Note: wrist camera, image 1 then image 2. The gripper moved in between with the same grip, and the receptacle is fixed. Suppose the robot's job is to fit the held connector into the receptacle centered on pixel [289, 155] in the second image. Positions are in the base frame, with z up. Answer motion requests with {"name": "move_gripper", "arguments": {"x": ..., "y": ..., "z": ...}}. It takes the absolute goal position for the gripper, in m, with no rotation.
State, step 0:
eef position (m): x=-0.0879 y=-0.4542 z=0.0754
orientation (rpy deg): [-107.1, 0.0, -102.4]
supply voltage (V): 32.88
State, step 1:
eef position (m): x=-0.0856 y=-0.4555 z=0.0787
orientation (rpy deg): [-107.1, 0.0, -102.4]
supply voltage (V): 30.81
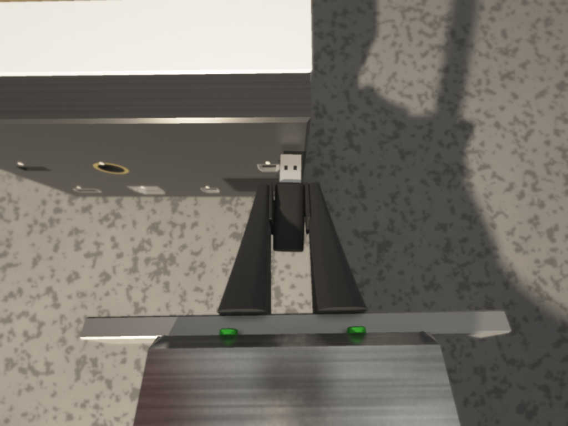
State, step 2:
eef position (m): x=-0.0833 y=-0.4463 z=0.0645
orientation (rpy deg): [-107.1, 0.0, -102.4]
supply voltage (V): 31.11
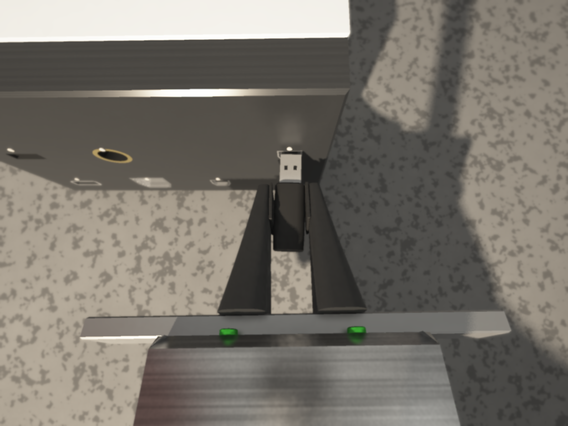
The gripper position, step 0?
x=-0.0879 y=-0.4542 z=0.0754
